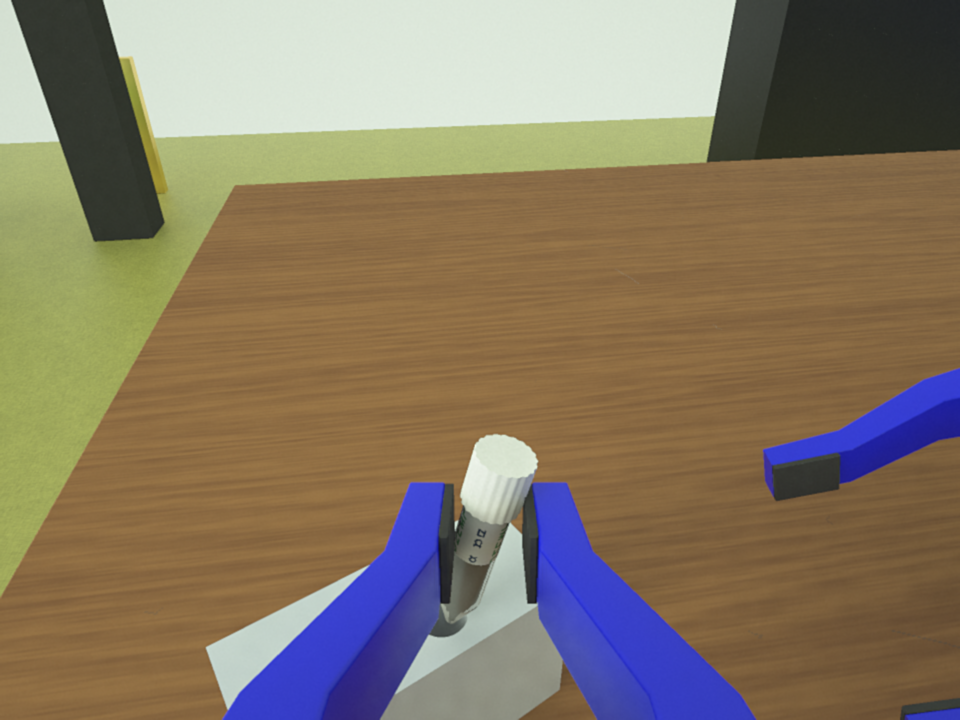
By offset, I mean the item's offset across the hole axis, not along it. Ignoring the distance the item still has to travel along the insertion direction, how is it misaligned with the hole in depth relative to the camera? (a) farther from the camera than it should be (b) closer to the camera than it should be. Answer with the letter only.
b
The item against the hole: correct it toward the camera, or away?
away
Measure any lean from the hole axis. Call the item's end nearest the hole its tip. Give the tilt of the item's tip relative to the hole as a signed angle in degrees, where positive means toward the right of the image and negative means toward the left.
-14°
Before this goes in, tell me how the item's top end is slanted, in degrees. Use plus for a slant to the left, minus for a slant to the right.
-14°
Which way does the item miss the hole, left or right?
right
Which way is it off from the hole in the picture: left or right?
Right
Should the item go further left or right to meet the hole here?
left
